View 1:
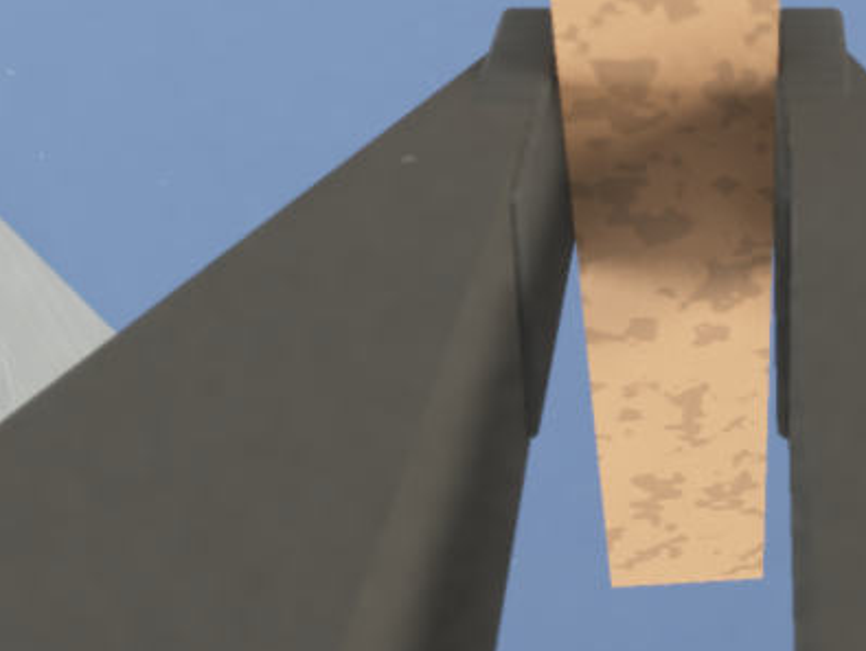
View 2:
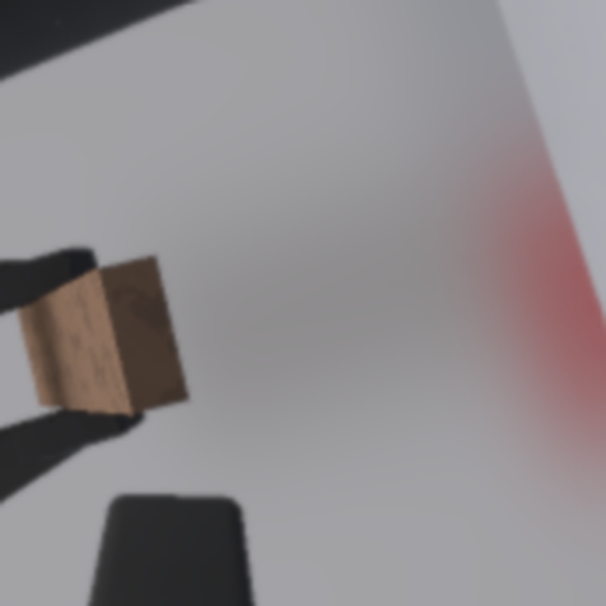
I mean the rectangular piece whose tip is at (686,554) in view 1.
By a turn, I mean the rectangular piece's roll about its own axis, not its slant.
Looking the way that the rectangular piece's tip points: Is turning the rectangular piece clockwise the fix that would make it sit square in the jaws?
yes
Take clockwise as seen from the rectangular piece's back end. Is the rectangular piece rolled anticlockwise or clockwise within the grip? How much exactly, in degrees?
anticlockwise, 4.0 deg
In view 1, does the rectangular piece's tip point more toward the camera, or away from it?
away
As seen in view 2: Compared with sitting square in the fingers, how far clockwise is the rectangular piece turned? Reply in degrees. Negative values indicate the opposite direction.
4.0
